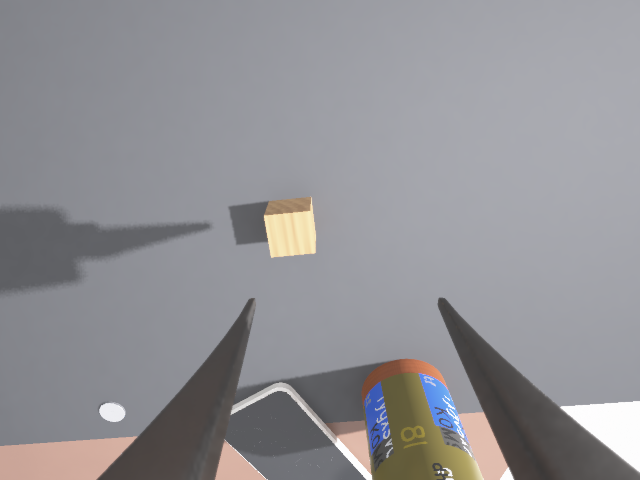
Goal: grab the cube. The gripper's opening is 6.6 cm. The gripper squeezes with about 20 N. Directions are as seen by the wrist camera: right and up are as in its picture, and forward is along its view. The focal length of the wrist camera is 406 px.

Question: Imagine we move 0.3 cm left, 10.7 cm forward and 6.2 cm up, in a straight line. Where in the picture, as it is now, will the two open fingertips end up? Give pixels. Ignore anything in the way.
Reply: (277, 176) and (383, 176)

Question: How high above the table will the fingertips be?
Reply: -0.7 cm

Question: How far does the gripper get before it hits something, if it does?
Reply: About 11.8 cm
